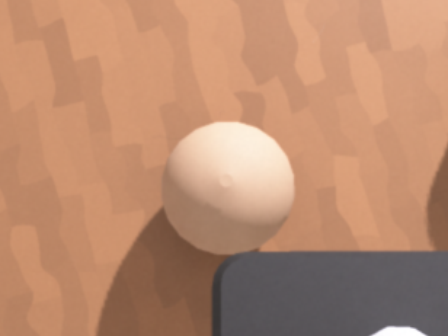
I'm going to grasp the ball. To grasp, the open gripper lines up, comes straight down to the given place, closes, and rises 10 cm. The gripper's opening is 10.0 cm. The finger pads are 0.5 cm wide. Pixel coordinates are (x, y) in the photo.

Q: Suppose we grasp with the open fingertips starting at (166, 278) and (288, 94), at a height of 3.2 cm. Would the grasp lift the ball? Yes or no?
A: Yes
